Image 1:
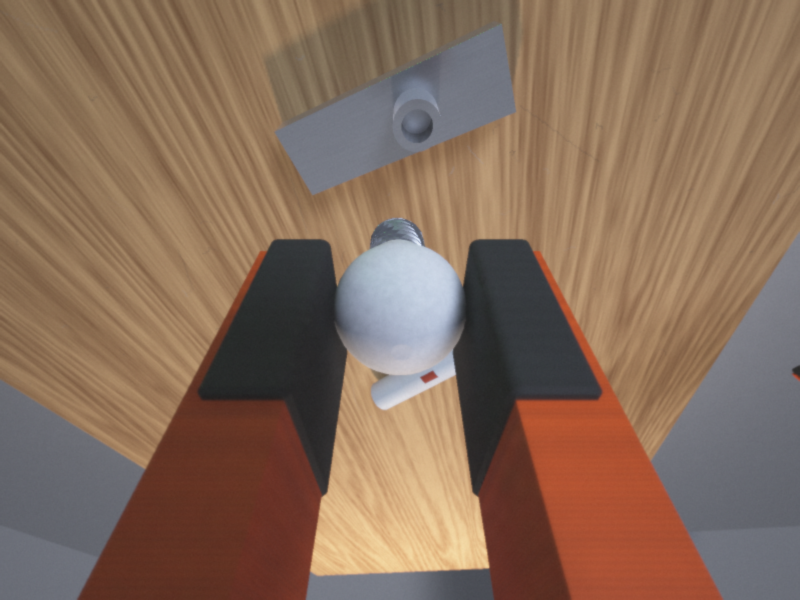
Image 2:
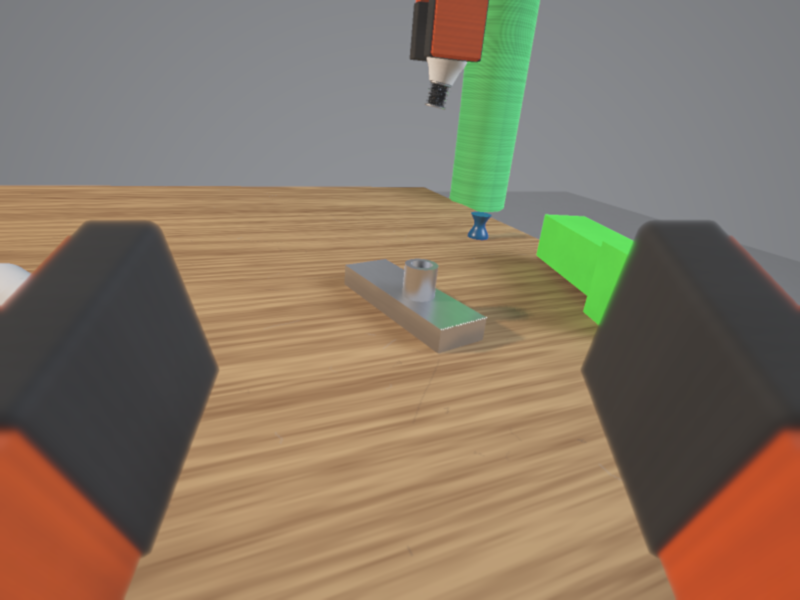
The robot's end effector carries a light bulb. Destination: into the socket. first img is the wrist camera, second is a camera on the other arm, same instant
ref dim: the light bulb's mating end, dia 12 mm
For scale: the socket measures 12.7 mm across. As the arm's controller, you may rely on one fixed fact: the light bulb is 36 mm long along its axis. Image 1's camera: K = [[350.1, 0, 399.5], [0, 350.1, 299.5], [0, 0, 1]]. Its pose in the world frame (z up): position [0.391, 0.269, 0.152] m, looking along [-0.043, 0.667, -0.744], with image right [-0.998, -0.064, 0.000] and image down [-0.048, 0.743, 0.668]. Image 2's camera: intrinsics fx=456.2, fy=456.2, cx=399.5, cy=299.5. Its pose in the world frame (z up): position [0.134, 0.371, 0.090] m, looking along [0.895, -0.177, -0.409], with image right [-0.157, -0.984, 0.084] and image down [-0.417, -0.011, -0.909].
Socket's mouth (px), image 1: [417, 126]
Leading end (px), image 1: [397, 242]
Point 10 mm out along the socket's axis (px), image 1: [418, 134]
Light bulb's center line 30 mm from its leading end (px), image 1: [400, 326]
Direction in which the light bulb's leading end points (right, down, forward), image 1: [-0.03, -0.56, 0.83]
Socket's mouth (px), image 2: [421, 264]
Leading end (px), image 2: [434, 107]
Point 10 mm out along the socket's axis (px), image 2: [423, 248]
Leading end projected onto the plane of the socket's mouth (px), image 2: [418, 259]
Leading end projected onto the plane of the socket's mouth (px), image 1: [398, 126]
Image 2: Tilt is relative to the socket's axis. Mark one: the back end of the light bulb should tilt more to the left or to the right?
left
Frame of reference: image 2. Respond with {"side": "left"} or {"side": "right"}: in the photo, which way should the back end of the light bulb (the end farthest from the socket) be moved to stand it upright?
{"side": "left"}
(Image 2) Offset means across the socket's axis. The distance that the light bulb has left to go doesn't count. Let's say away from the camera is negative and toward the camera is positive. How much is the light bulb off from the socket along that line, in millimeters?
-7.3 mm
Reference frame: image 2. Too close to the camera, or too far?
Too far.
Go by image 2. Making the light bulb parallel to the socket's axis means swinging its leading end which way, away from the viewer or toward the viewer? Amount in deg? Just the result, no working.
Away, 1°
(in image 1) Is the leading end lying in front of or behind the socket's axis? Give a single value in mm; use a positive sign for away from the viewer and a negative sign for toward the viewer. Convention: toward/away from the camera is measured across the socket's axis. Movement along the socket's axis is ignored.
-0.7
